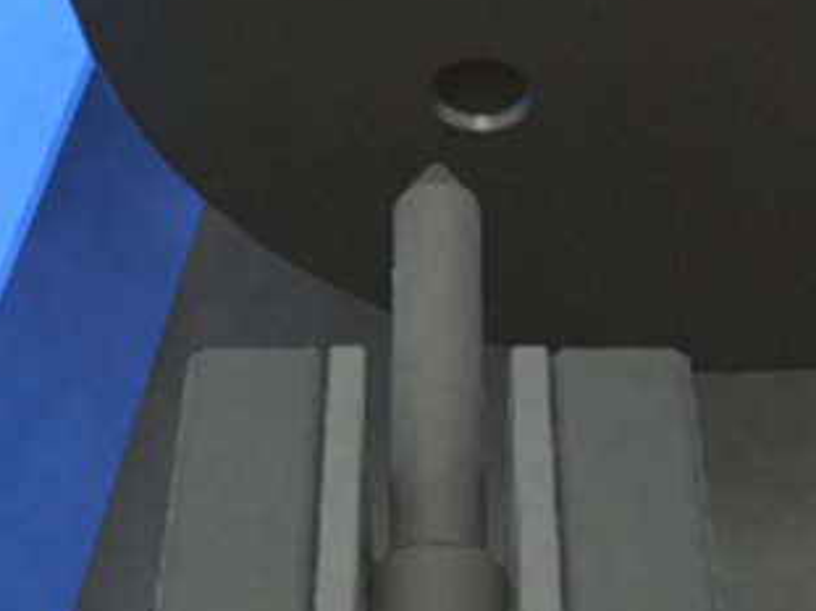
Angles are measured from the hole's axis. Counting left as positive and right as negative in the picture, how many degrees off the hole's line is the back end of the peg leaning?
-2°
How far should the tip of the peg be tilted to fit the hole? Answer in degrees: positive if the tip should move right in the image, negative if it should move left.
+2°
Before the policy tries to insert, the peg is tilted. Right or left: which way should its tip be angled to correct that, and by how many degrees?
Right, 2 degrees
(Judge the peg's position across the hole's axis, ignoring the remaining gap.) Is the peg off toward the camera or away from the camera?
away from the camera
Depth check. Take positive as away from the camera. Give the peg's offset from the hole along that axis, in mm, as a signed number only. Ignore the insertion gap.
+2
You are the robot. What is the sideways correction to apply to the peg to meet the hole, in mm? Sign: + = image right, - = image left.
+3 mm
